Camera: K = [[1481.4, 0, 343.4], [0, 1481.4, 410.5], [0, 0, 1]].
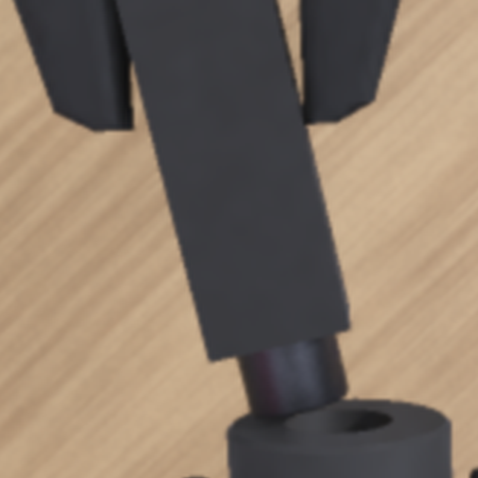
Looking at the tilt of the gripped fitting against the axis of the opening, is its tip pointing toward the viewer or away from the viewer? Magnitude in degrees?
Toward, 1°
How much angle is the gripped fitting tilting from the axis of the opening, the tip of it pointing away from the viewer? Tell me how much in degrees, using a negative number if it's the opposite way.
-1
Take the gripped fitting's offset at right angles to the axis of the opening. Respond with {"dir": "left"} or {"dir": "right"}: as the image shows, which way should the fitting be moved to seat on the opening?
{"dir": "right"}
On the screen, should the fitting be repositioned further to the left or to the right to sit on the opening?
It should be repositioned further to the right.
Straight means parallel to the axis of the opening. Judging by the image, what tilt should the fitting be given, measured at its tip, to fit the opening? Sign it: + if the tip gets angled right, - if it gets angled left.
-11°
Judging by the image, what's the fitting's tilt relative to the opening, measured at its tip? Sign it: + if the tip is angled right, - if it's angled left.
11°
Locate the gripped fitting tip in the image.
(300, 404)
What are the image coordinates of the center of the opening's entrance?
(338, 421)
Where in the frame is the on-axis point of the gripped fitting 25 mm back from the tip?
(213, 46)
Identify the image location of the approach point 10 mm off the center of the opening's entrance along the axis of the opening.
(333, 279)
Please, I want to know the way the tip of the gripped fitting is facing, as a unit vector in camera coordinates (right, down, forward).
[0.23, 0.95, 0.20]
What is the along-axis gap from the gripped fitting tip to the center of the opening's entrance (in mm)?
1.3 mm
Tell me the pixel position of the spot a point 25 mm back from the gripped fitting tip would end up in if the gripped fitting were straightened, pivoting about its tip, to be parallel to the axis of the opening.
(285, 36)
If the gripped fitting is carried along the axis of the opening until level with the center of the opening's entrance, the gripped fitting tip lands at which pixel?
(301, 422)
